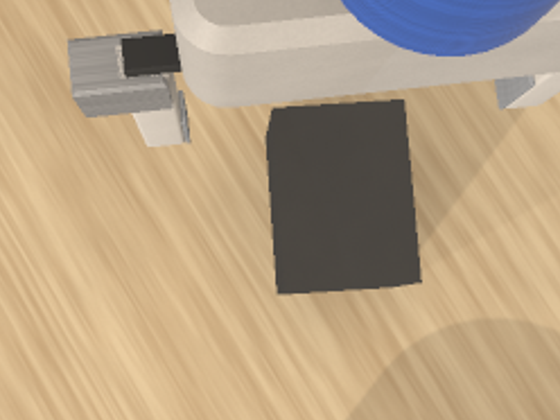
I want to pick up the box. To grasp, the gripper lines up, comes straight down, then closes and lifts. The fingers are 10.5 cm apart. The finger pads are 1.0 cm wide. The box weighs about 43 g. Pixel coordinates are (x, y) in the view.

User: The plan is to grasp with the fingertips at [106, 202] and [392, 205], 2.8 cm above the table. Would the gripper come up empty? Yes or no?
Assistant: Yes
